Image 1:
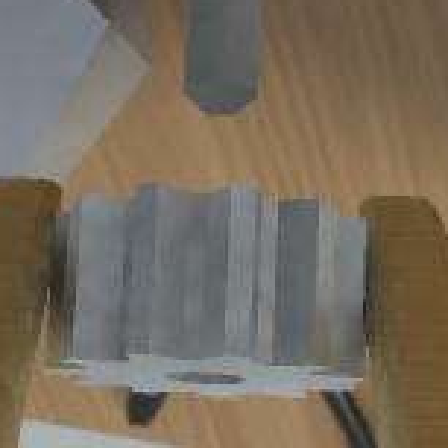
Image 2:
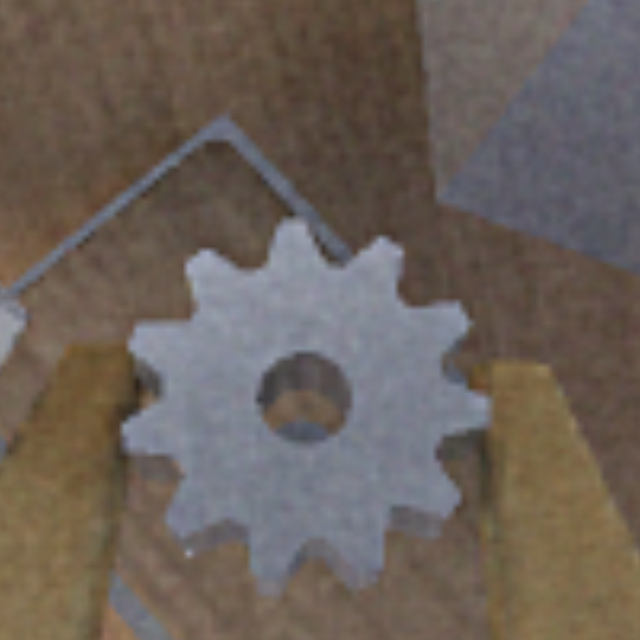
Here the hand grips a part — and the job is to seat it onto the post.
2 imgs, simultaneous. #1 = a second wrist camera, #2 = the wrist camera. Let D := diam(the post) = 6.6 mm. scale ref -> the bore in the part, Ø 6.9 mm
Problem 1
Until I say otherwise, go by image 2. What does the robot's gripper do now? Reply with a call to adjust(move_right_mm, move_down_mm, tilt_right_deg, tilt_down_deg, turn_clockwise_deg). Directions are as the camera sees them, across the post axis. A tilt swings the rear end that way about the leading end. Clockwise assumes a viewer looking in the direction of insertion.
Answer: adjust(0.0, 0.1, 0, 0, 0)
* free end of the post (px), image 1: (219, 110)
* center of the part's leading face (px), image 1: (213, 222)
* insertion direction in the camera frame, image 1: [0.03, -0.97, 0.23]
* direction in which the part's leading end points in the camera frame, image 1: [0.03, -0.97, 0.23]
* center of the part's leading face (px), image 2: (302, 432)
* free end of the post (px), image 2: (301, 454)
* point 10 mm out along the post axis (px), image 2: (302, 433)
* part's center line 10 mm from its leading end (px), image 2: (304, 407)
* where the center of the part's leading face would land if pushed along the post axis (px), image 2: (302, 453)
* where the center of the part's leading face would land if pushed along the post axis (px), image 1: (219, 110)
